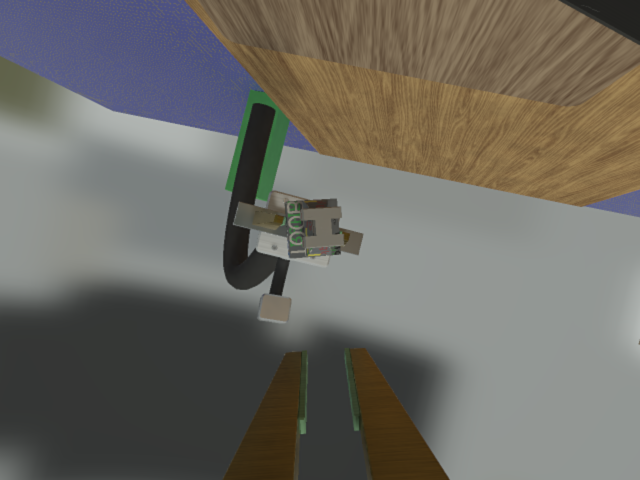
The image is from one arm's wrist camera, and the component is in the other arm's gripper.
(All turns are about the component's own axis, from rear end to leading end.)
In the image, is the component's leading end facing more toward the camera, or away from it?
toward

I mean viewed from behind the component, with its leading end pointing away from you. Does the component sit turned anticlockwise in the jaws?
no
